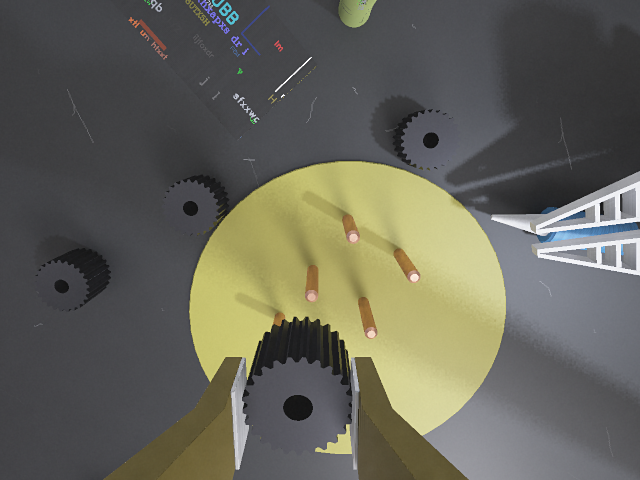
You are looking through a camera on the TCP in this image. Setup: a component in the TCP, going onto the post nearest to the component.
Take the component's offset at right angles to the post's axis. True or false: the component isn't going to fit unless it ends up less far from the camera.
False
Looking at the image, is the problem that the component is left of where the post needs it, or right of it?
It's left of it.
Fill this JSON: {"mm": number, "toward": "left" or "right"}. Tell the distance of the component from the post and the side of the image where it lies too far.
{"mm": 2.0, "toward": "left"}
